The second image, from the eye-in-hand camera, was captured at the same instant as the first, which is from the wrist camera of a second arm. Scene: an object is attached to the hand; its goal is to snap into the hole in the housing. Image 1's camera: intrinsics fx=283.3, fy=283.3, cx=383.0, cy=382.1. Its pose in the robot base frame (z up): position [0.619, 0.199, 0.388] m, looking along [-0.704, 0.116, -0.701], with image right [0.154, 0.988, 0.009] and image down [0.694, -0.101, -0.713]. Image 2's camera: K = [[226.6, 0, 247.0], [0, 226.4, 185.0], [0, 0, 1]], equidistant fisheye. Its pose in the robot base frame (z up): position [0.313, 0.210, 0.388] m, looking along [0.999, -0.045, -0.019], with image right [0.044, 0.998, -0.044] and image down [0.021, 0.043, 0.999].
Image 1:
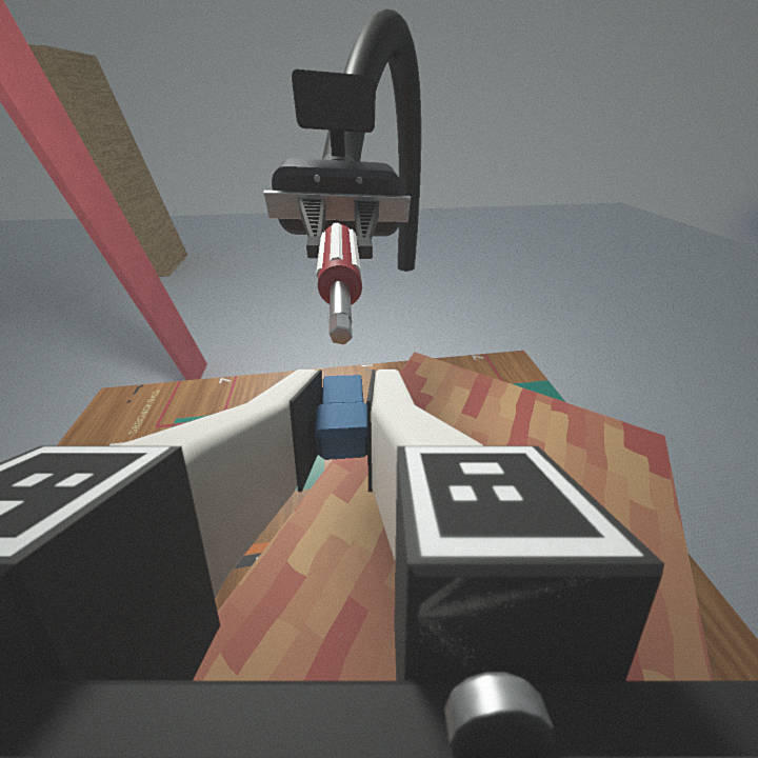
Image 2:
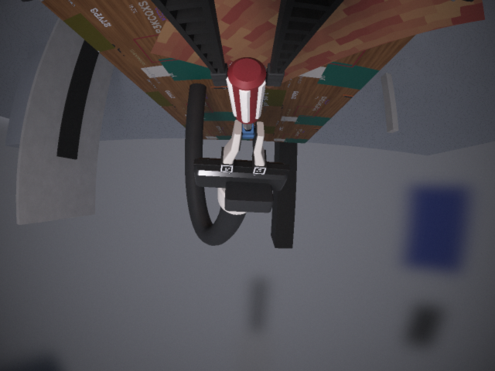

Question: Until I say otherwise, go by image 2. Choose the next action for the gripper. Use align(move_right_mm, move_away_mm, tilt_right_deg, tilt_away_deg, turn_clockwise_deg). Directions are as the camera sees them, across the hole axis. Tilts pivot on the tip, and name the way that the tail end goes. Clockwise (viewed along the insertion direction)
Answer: align(0.5, 4.7, 0, 0, 15)
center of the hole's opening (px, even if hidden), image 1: (343, 386)
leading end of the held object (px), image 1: (340, 336)
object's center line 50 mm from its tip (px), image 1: (340, 279)
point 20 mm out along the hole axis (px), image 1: (342, 349)
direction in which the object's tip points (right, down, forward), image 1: [0.12, 0.69, -0.72]
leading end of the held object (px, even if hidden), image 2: (247, 126)
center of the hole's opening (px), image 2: (248, 127)
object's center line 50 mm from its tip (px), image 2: (247, 107)
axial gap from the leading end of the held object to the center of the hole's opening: 0.022 m
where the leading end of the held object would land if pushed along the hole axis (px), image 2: (247, 131)
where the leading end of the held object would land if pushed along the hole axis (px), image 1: (341, 376)

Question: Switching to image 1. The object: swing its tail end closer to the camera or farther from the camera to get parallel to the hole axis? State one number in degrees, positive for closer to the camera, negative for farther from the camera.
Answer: 0

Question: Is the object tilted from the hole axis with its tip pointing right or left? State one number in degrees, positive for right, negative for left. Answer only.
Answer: 0
